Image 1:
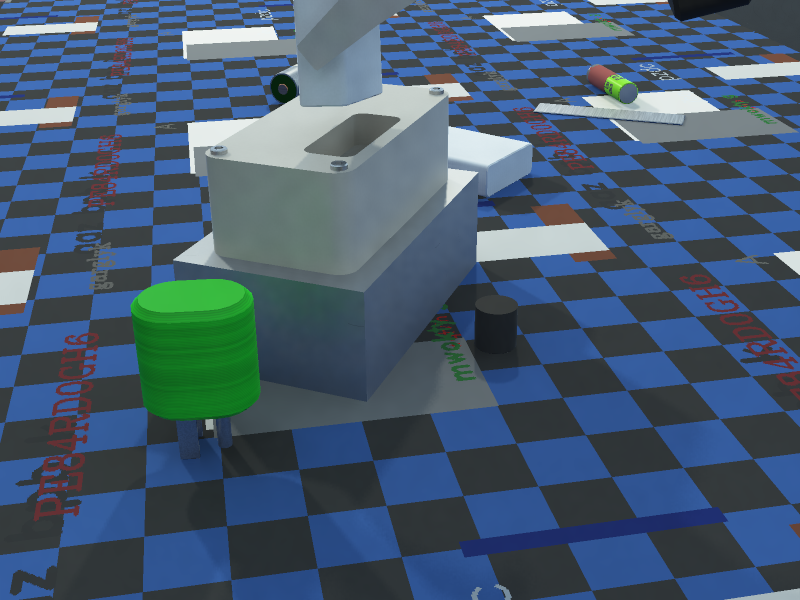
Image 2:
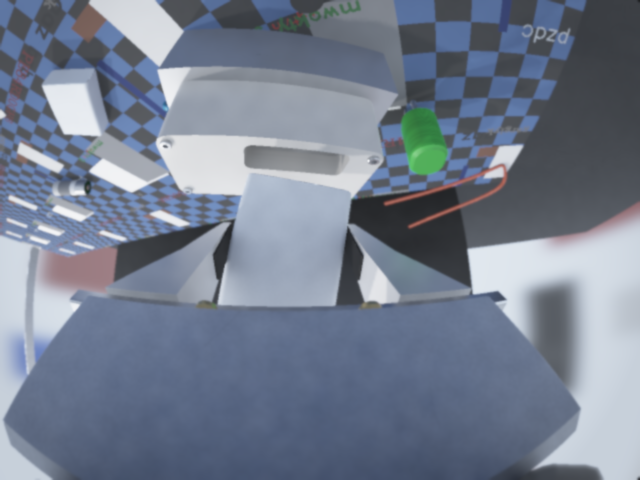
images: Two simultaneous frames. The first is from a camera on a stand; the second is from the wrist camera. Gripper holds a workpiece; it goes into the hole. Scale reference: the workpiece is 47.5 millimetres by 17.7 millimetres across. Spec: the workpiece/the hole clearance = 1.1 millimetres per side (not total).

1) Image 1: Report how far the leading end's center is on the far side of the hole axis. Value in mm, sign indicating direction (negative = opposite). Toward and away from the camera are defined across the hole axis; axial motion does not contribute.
-0.7
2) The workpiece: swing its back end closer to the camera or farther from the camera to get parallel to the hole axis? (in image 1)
closer
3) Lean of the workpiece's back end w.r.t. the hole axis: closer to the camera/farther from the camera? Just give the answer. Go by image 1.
farther
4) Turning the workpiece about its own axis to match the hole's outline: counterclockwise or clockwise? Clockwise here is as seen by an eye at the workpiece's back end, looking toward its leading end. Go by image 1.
clockwise
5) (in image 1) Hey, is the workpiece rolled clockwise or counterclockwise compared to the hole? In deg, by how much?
counterclockwise, 6.9°
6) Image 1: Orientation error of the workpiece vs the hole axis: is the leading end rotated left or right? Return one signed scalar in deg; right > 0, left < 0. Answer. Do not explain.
+1.2
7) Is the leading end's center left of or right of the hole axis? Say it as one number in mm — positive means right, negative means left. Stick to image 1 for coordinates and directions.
-3.6
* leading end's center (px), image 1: [343, 99]
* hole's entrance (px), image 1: [354, 133]
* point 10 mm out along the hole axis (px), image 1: [353, 107]
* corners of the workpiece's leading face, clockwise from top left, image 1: [299, 107], [341, 94], [382, 93], [345, 106]
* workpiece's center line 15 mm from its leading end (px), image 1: [340, 57]
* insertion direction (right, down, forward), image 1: [0.01, 0.89, 0.45]
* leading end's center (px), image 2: [299, 188]
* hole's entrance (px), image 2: [296, 161]
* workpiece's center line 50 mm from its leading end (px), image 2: [278, 296]
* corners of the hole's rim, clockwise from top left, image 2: [243, 144], [352, 155], [339, 176], [244, 168]
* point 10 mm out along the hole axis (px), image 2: [295, 179]
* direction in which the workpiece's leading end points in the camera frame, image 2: [0.16, -0.96, 0.21]
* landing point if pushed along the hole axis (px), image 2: [299, 164]
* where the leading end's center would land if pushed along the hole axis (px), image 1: [344, 134]
